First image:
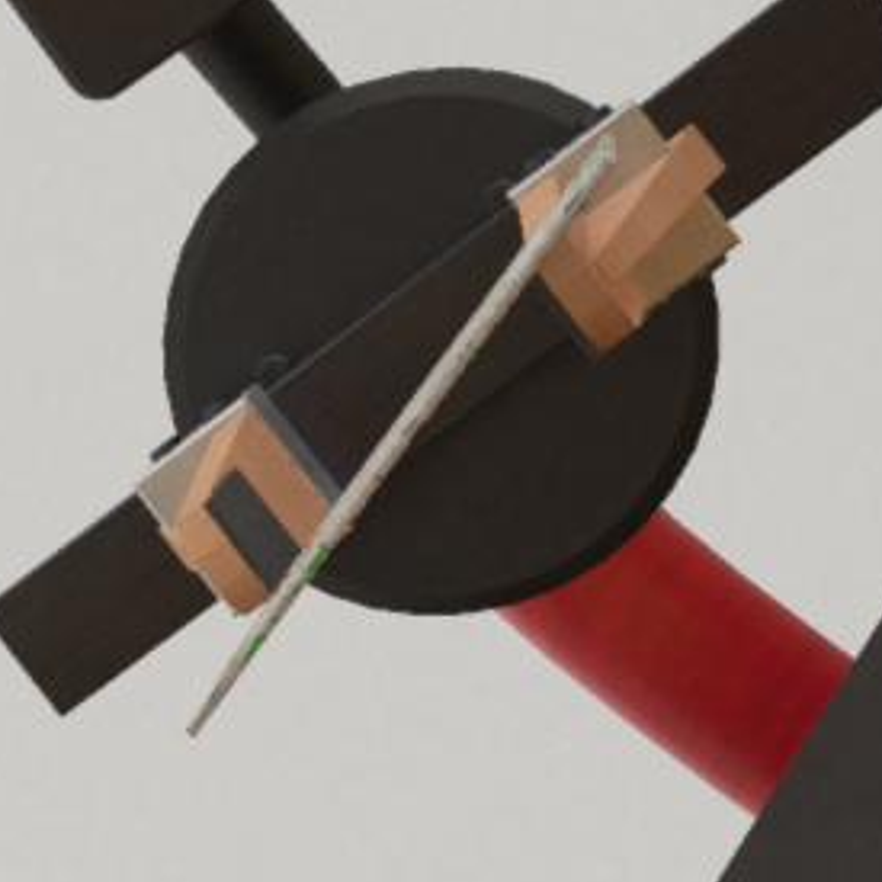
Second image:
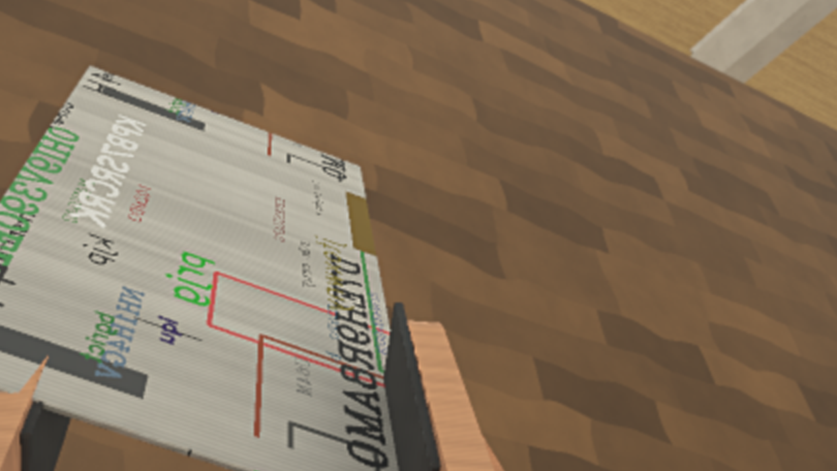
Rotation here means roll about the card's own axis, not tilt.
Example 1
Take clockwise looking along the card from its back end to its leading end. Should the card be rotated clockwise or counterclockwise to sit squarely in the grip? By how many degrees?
17 degrees counterclockwise
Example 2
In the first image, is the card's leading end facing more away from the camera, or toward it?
Toward
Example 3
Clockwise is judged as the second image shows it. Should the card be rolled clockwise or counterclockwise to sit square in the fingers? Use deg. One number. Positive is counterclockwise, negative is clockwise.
17
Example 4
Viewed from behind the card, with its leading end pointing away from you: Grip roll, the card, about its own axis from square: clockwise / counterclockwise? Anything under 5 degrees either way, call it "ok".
Clockwise
